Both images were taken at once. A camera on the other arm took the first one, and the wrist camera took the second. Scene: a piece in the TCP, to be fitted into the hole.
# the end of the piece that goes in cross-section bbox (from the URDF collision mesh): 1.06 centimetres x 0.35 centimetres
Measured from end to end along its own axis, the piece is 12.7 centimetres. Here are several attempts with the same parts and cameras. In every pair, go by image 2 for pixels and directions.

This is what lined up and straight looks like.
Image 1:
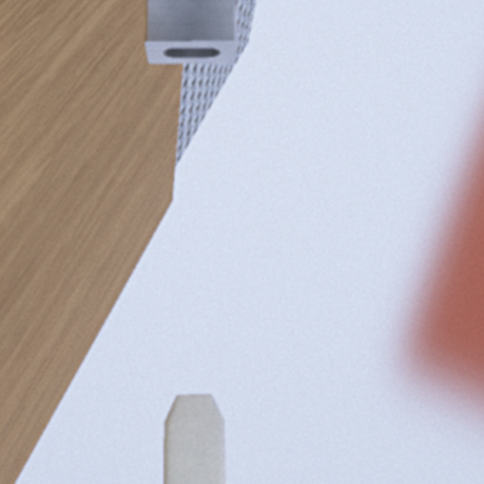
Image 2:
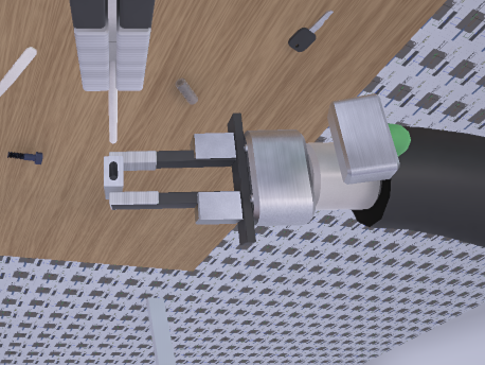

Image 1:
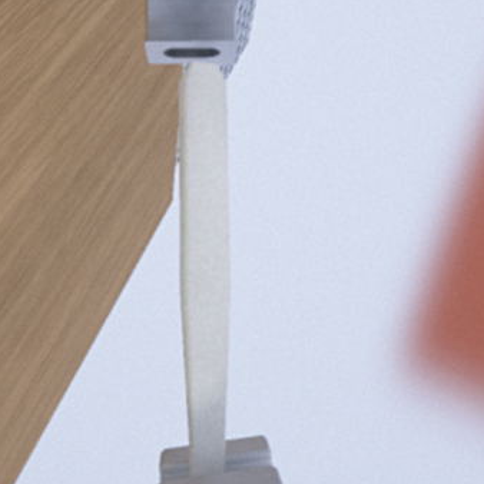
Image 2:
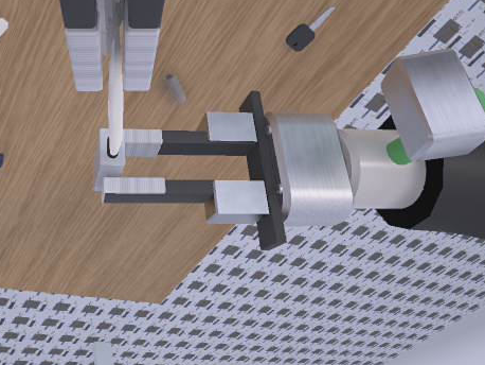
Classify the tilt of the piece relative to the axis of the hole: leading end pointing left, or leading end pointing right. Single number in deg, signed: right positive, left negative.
7

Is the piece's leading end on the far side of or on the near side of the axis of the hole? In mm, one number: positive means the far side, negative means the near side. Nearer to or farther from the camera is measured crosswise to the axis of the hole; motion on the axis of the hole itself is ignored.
-2

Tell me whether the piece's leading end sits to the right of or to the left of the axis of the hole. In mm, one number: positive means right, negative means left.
2

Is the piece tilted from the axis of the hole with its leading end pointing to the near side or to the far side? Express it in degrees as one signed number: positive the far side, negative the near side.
2

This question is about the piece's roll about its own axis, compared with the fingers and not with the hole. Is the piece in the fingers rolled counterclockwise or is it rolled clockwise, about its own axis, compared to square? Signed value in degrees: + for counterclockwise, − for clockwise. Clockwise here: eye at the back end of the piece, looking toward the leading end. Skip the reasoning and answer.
-21
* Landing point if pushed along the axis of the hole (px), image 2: (115, 151)

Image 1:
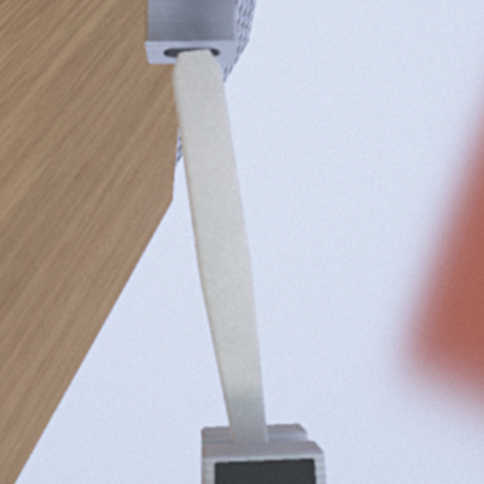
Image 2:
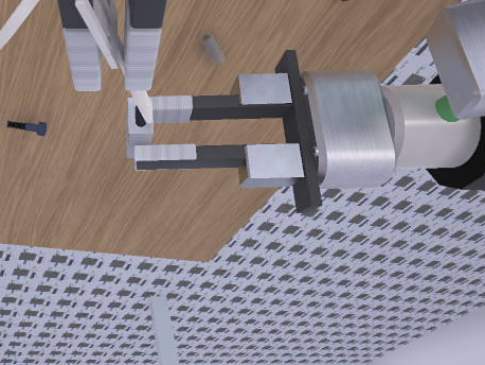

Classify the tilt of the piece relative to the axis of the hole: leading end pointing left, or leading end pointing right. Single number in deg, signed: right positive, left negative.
10

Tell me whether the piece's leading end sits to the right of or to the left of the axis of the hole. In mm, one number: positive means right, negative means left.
4

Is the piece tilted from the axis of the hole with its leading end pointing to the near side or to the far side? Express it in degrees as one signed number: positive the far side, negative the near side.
10

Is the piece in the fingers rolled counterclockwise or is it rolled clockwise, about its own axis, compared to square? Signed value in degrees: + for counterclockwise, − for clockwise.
1
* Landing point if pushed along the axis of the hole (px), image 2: (149, 116)
